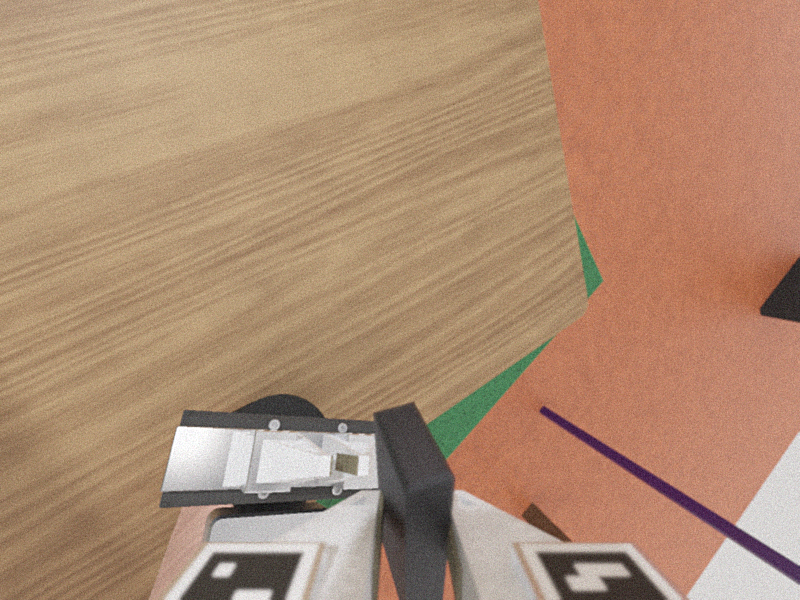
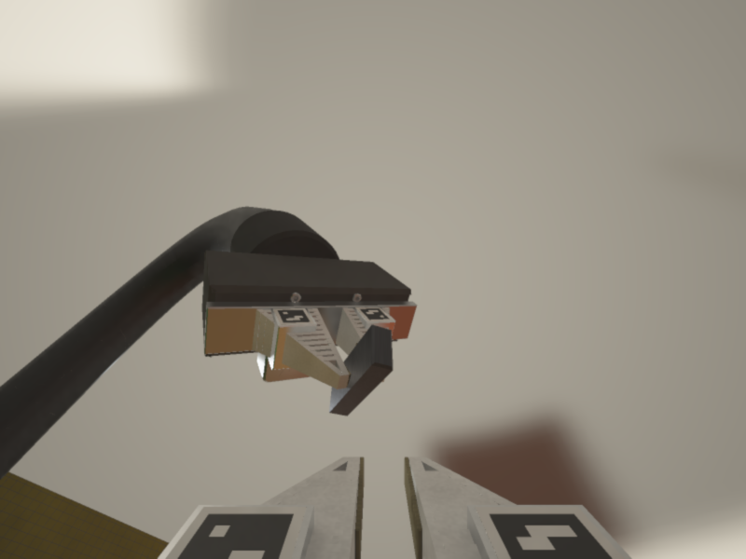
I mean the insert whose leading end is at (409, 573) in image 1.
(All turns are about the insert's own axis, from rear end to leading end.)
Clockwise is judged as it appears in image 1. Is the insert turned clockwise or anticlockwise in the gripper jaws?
anticlockwise
